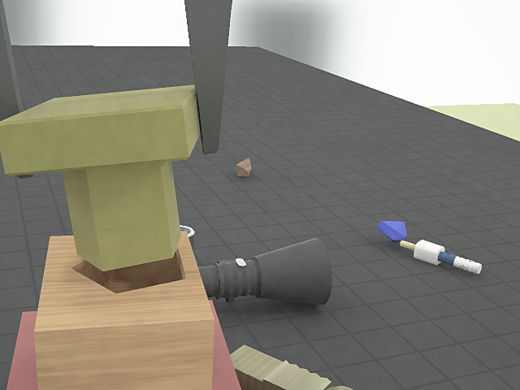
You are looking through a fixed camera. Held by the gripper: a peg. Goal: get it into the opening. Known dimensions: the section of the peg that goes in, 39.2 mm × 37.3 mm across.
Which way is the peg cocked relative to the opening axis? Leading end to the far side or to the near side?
Near side

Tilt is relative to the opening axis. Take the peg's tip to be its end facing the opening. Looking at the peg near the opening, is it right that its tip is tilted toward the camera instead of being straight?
Yes

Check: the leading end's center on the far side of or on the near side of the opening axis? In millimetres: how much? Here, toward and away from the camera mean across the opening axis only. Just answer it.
Far side, 3.8 mm

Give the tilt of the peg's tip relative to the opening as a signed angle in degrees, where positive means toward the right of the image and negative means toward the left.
+8°

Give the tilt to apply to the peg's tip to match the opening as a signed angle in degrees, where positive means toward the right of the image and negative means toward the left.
-8°

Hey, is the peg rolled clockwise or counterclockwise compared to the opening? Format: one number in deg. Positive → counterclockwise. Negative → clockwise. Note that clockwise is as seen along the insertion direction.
-13

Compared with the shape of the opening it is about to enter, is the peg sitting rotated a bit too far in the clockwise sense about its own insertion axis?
Yes
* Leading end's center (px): [132, 249]
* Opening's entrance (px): [133, 265]
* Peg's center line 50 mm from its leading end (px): [111, 115]
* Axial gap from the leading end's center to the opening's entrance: 4.6 mm
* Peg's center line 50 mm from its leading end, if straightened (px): [130, 116]
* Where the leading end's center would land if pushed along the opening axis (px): [132, 260]
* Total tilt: 9°
